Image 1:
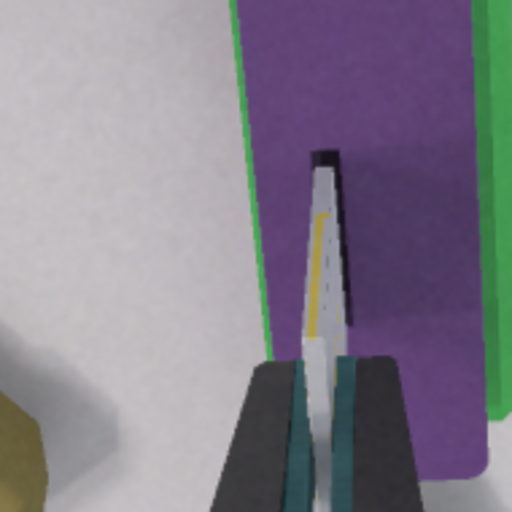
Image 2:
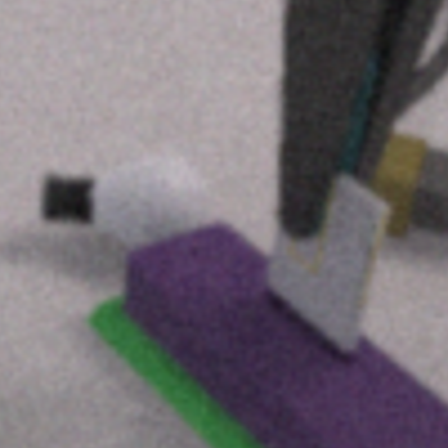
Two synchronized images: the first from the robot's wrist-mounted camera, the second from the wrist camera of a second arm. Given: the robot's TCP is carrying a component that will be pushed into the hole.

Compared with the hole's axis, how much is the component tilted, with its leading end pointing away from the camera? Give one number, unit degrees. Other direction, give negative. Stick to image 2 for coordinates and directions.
0
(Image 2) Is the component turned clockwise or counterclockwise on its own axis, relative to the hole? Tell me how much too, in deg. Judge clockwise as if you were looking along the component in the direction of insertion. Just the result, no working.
0°
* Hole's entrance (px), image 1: (332, 241)
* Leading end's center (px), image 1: (331, 253)
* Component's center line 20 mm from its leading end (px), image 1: (325, 361)
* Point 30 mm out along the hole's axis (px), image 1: (324, 410)
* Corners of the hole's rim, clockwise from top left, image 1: (311, 151), (339, 150), (353, 327), (326, 328)
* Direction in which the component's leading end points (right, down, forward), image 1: [-0.01, -0.35, 0.94]
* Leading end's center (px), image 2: (309, 315)
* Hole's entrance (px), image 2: (305, 326)
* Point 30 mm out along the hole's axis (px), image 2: (332, 196)
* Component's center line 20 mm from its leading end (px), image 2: (327, 229)
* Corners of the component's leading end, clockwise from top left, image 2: (266, 283), (274, 280), (354, 348), (346, 352)
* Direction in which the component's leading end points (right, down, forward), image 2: [-0.11, 0.80, 0.59]
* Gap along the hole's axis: 3 mm
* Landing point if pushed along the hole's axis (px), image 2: (306, 326)
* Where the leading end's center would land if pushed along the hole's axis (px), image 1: (331, 240)
